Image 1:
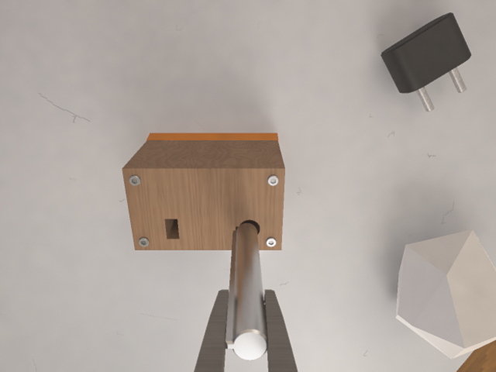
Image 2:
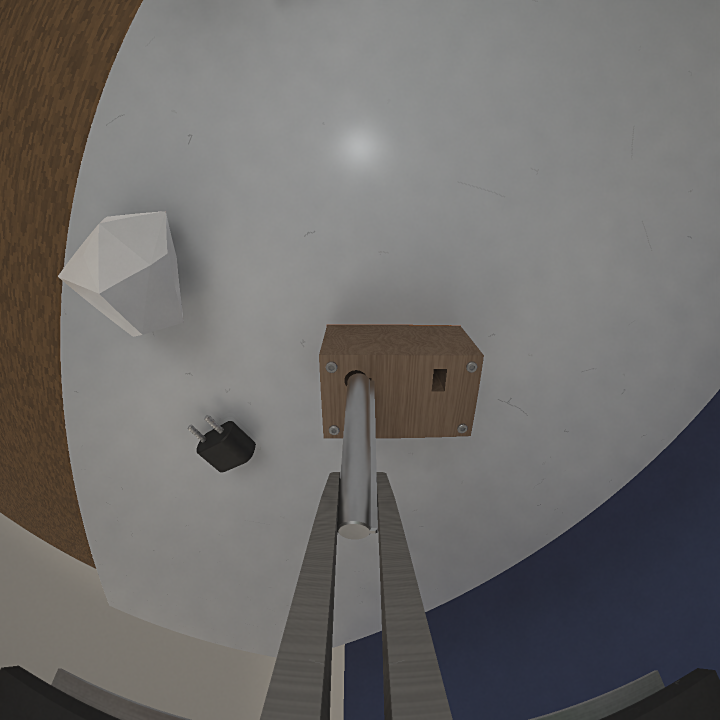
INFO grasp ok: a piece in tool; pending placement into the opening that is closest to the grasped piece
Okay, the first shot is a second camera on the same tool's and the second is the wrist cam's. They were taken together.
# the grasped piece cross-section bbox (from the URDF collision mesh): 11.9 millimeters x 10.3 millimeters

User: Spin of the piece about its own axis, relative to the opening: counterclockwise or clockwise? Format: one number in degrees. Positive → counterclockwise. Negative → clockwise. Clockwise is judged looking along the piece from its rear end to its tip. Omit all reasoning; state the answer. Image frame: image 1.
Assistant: 0
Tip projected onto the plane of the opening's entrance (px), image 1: (246, 229)
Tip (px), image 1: (246, 232)

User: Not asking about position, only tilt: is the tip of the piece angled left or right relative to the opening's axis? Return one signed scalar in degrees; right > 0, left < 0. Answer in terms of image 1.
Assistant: -1
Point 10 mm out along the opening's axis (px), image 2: (355, 391)
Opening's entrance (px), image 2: (356, 380)

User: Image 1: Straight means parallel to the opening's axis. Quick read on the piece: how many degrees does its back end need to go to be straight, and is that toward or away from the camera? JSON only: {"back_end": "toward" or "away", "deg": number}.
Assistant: {"back_end": "away", "deg": 8}

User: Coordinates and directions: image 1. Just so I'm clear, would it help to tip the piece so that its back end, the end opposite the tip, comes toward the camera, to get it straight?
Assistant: No
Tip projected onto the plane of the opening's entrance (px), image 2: (358, 379)
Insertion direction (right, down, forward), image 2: [0.00, -0.40, 0.92]
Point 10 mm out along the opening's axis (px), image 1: (249, 240)
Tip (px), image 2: (358, 382)
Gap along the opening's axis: 2.3 mm
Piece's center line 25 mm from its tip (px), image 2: (357, 419)
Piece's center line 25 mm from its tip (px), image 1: (247, 257)

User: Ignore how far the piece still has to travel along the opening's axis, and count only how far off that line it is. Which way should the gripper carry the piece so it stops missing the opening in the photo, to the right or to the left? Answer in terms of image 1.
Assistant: It should carry it to the right.

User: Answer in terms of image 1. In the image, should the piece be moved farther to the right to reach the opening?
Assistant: Yes
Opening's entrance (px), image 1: (249, 229)

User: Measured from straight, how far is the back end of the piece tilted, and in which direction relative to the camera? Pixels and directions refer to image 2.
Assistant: 8°, away from the camera

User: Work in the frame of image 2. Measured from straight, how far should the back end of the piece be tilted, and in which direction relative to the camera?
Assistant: 8°, toward the camera

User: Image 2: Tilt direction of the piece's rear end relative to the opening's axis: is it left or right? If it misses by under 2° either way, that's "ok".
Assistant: ok

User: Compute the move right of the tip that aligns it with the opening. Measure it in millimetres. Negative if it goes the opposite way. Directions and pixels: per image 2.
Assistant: -1.3
